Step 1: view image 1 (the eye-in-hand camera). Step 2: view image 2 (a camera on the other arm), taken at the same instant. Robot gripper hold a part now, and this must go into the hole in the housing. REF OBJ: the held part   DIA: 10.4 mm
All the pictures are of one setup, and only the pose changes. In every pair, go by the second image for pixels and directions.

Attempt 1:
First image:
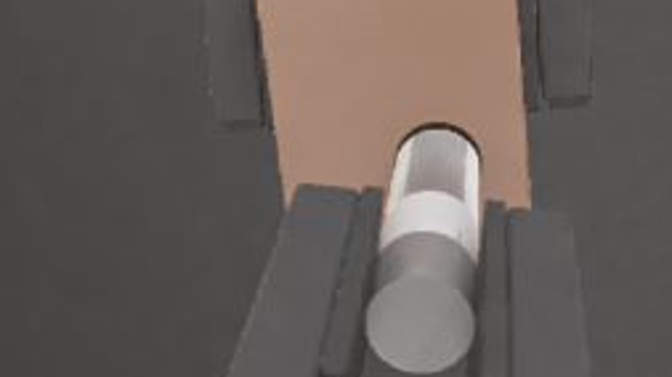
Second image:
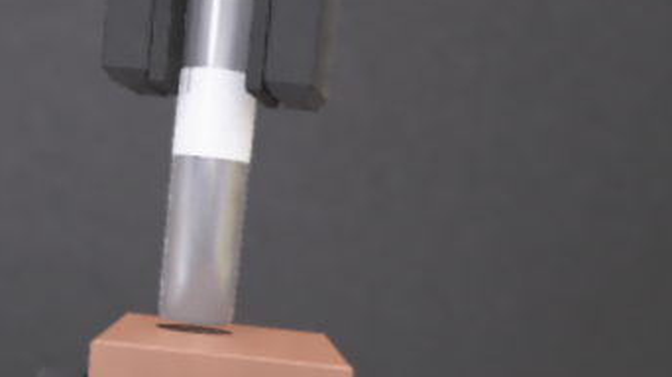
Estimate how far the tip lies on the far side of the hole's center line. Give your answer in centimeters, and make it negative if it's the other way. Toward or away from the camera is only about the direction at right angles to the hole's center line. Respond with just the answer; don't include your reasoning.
0.00
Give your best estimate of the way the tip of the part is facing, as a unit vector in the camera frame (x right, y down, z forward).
[-0.11, 0.98, 0.18]

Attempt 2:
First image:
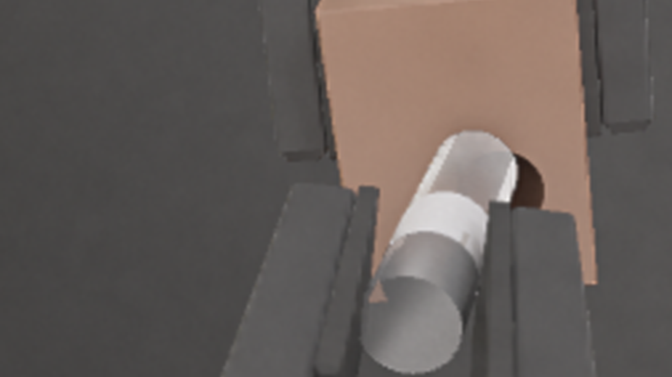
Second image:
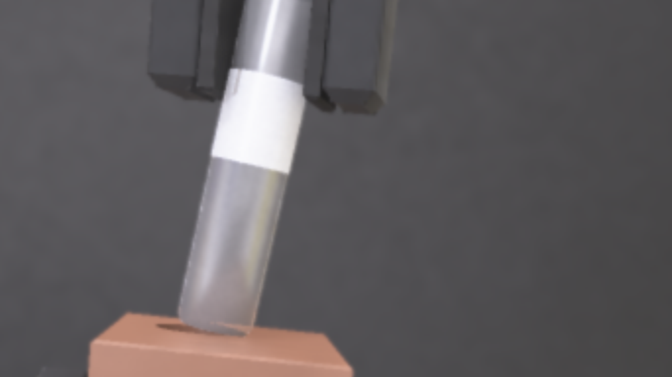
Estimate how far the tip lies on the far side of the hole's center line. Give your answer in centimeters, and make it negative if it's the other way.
-0.39
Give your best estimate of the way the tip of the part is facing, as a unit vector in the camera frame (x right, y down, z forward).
[-0.23, 0.95, 0.21]

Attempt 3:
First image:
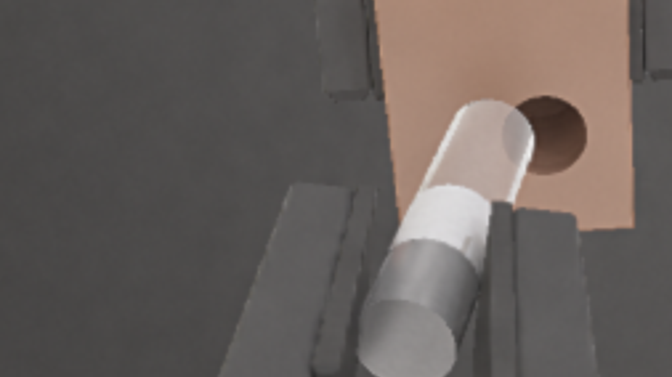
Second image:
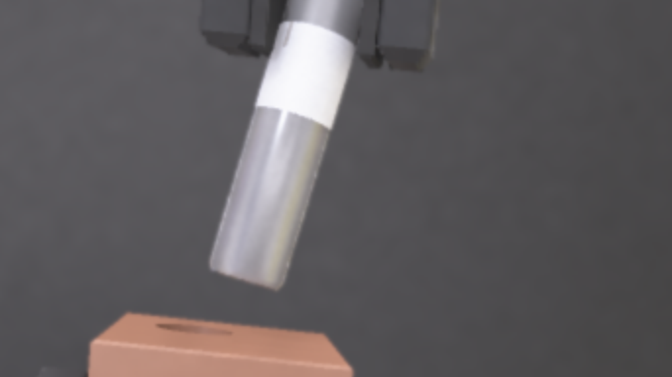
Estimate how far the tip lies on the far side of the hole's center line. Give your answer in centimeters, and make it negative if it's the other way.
-0.40
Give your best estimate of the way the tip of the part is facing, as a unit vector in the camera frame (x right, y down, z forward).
[-0.29, 0.95, 0.10]

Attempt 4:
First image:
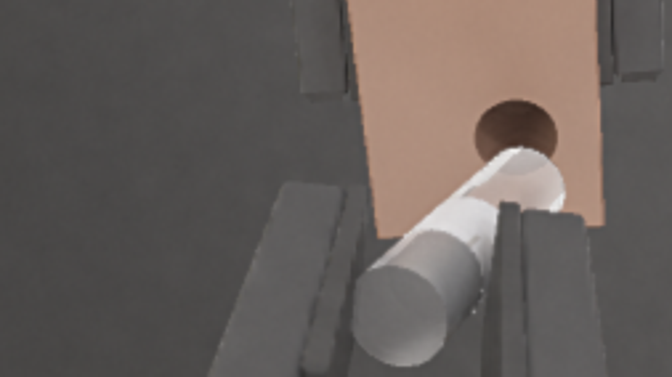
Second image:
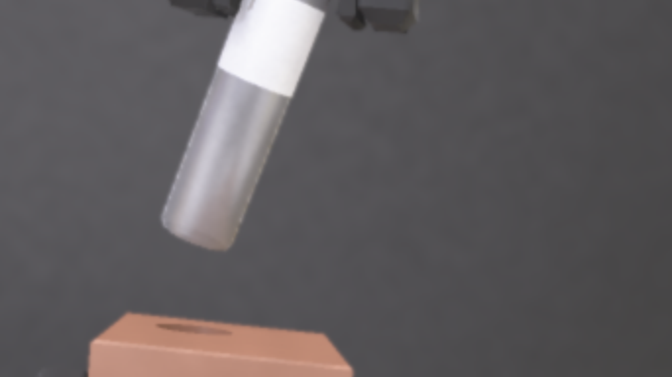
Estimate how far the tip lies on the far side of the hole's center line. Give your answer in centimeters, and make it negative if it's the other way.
0.07
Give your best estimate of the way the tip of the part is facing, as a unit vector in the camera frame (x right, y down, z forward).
[-0.38, 0.86, 0.34]

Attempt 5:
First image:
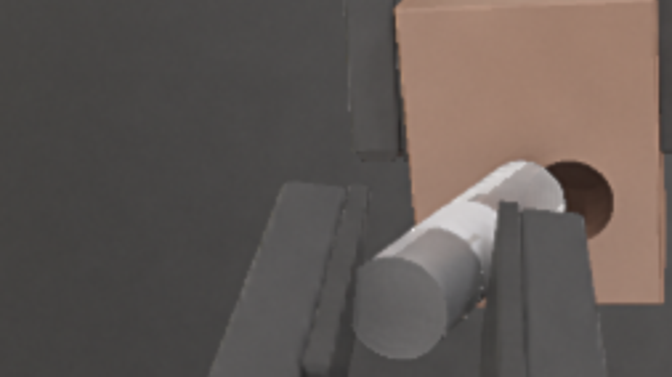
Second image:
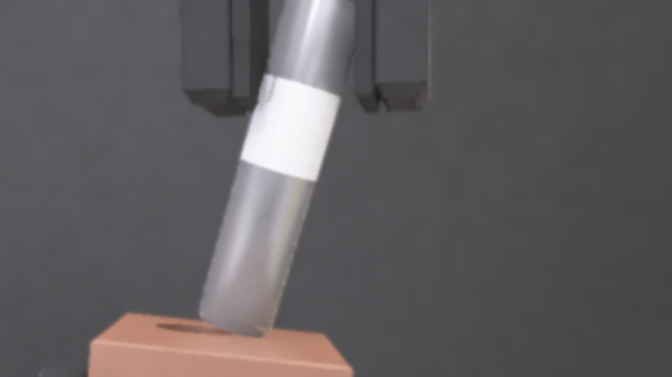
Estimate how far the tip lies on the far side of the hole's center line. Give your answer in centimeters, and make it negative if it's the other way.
-0.09
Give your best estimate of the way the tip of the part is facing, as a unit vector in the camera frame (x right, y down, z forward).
[-0.28, 0.92, 0.28]

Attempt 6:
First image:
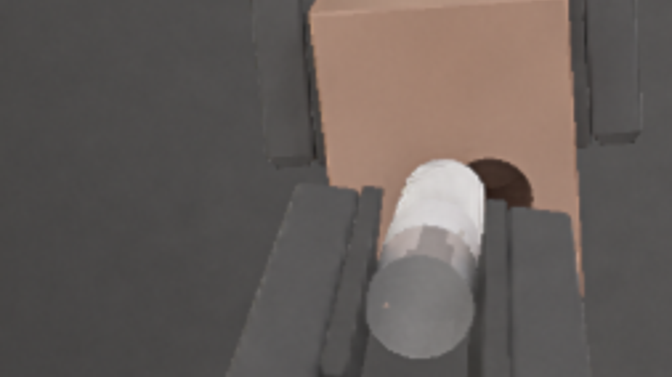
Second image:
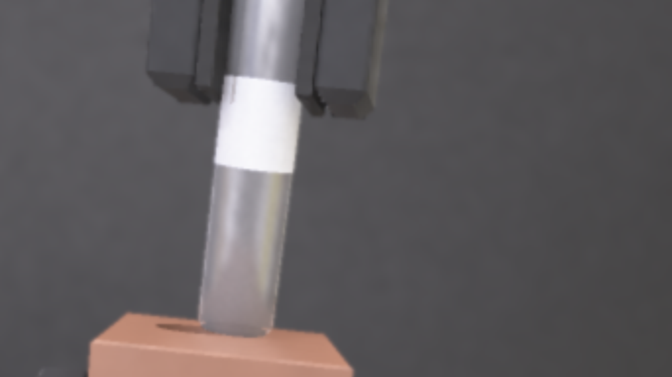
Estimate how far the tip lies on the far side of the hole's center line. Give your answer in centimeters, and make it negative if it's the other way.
-0.08
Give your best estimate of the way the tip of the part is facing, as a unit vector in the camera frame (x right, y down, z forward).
[-0.12, 0.95, 0.29]
